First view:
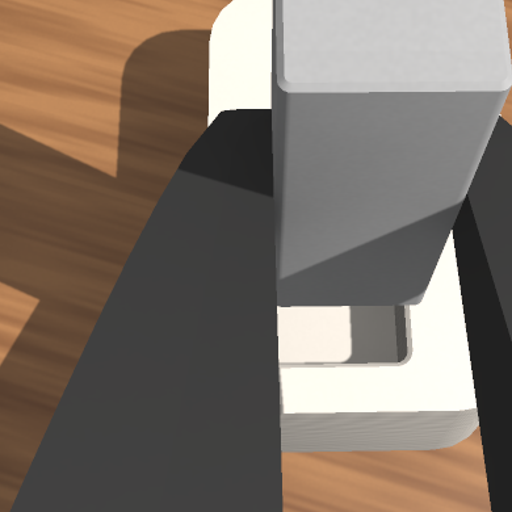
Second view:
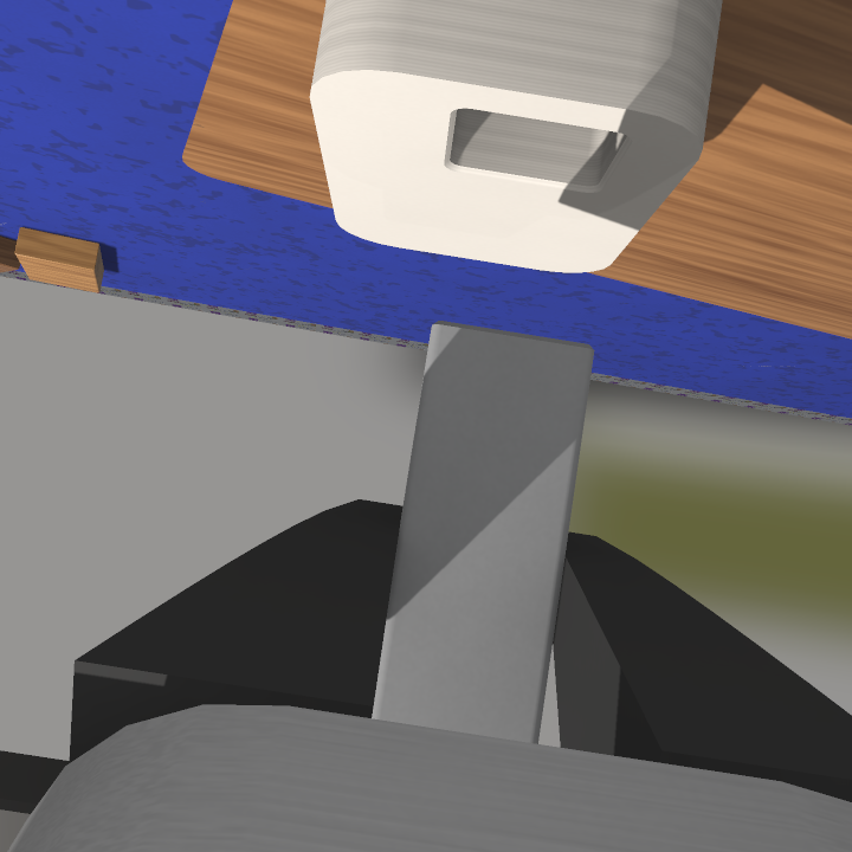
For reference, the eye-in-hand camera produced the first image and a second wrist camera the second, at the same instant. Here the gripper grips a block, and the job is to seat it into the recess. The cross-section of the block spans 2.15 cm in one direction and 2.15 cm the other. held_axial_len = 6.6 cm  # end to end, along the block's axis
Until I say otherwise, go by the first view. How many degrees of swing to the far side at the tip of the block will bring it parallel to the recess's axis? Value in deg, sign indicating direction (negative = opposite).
0
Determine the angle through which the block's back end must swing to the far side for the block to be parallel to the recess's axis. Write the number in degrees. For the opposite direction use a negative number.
0
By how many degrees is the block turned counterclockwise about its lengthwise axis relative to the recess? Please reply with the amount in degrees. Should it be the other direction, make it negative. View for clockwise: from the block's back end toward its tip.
0
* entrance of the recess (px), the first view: [336, 294]
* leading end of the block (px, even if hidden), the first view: [344, 236]
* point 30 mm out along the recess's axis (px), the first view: [348, 230]
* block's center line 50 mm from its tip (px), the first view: [375, 68]
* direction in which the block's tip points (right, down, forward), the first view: [-0.02, 0.45, 0.89]
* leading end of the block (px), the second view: [506, 345]
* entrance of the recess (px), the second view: [531, 154]
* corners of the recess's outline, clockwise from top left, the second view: [456, 108], [629, 136], [595, 192], [448, 169]
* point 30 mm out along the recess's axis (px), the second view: [501, 359]
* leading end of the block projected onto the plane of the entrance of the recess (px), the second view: [534, 154]
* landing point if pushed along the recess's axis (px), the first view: [333, 295]
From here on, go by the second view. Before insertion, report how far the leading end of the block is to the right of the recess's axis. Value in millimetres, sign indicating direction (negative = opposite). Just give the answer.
0
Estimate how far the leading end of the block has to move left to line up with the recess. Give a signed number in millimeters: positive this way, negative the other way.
0
